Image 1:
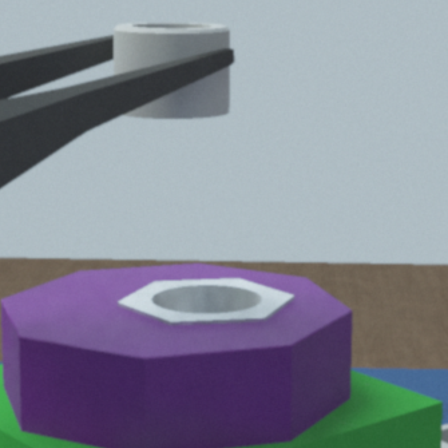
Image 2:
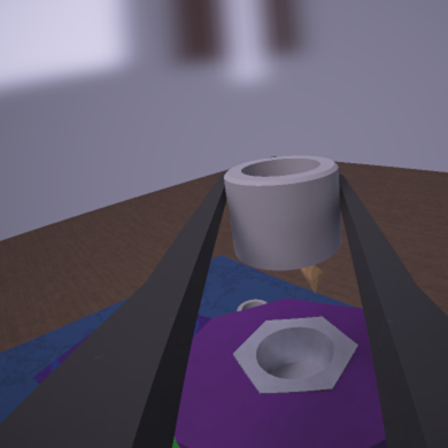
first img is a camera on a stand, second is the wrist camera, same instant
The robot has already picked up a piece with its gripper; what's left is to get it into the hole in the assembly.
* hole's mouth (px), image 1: [206, 298]
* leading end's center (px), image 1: [172, 111]
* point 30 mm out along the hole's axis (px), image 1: [207, 213]
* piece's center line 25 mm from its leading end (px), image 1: [171, 34]
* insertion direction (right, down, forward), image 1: [-0.01, 0.98, 0.18]
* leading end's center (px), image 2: [287, 243]
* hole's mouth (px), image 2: [295, 351]
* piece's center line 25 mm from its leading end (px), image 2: [281, 175]
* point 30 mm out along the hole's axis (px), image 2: [289, 302]
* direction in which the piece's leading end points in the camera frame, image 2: [0.09, 0.96, 0.26]
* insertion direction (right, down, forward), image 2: [0.09, 0.96, 0.26]
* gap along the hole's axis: 66.4 mm
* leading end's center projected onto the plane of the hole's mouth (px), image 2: [300, 374]
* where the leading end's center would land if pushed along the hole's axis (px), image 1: [172, 307]
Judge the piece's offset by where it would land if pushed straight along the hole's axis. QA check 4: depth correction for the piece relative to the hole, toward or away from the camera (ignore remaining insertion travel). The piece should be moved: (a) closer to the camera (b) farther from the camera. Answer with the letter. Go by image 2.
b
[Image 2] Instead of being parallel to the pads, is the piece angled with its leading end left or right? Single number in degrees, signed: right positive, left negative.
6
